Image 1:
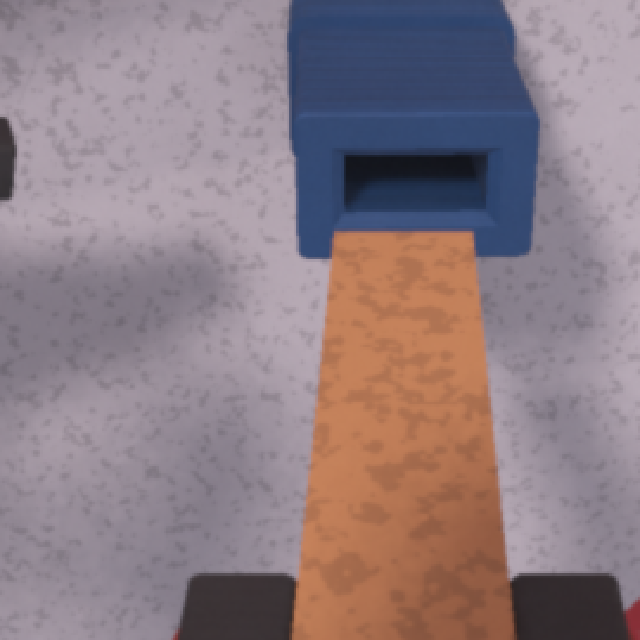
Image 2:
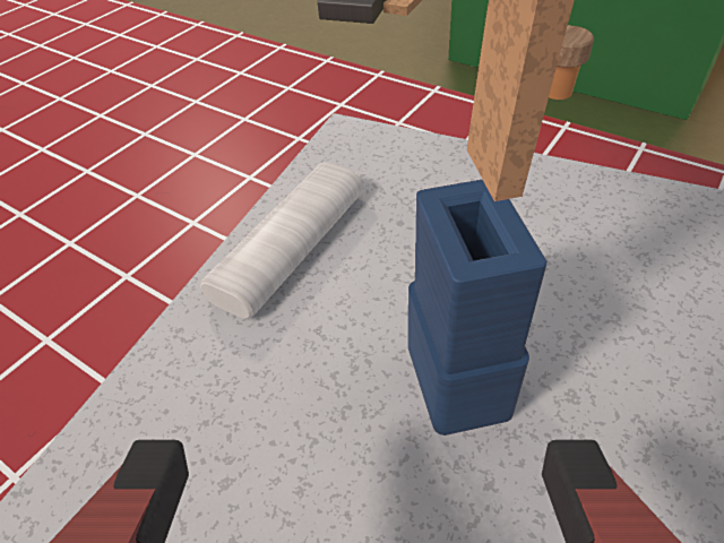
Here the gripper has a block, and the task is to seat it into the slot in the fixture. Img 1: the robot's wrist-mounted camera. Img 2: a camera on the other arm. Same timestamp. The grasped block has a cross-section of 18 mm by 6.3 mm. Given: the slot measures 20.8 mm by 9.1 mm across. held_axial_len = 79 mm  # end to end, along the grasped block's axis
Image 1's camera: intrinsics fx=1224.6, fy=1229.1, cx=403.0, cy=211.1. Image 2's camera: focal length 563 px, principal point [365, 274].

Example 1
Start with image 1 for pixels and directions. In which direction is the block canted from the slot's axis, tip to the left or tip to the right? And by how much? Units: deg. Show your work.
Tip at [403, 253]
50 mm back along its center line: [403, 515]
If it were straight, that would be at [434, 505]
The difference has a component of 32.2 px to the left
At about 10.6 px/mm, that's 32.2 / 10.6 = 3.0 mm
Its back end leans asin(3.0 / 50) = 3° that way, so its tip points to the right
Answer: Right, 3°
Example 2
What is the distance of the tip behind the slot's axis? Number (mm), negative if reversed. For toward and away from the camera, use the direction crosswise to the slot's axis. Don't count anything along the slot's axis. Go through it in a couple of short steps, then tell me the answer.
Image 1: tip at [403, 253], slot at [416, 188]
Image 2: tip at [493, 172], slot at [477, 224]
Let g be the gap along the axis, d the offset away from image 1's camera, and s the offset to the right in image 1
s ≈ -3.0 mm
In image 1 it looks 8.1 mm out along the axis: 0.43 g + 0.9 d + 0.02 s = 8.1
In image 2 it looks 11.8 mm out along the axis: 0.75 g + 0.36 d + 0.56 s = 11.8
Solving: g = 17.7 mm, d = 0.6 mm
Answer: 0.6
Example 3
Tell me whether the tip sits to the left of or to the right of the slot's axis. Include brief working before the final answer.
Tip at [403, 253], slot at [416, 188]
Gap along the axis ≈ 17.9 mm
Pushed straight in, it lands at [396, 194]
Its miss has a component of 21.2 px to the left
Scale that way ≈ 6.96 px/mm
Offset = 21.2 / 6.96 = 3.0 mm
Answer: Left
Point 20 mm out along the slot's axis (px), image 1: [427, 254]
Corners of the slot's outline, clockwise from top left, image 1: [344, 159], [490, 158], [487, 216], [344, 217]
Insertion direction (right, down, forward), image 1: [-0.06, -0.44, 0.89]
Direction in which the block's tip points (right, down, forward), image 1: [0.00, -0.46, 0.89]
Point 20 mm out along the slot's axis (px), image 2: [485, 158]
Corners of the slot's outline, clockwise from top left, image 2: [447, 201], [480, 195], [510, 249], [473, 256]
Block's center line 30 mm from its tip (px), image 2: [518, 44]
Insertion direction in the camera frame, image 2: [0.05, 0.68, 0.73]
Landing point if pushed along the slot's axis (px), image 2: [484, 231]
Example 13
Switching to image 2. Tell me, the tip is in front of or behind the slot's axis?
In front
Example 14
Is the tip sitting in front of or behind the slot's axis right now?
In front
